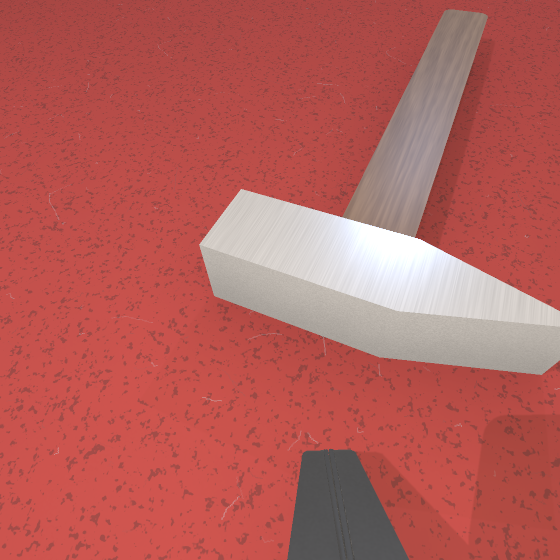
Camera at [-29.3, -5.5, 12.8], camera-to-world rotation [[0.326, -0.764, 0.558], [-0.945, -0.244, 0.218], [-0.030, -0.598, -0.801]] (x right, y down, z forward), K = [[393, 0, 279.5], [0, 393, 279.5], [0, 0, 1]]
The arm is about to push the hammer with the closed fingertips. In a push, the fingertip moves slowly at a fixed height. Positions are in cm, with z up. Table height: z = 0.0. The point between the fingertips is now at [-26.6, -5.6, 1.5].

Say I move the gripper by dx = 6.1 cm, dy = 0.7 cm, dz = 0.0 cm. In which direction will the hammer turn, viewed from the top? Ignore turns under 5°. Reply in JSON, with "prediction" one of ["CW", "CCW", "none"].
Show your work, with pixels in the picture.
The push goes from [328, 455] to [353, 276].
In the picture, it goes mostly up.
The center of mass is at [357, 256].
The push's line passes through the center of mass.
Pushing up, through the center of mass, slides it with almost no turn.
Answer: {"prediction": "none"}

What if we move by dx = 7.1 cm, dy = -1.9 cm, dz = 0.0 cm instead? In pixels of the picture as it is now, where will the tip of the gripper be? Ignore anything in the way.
[429, 273]
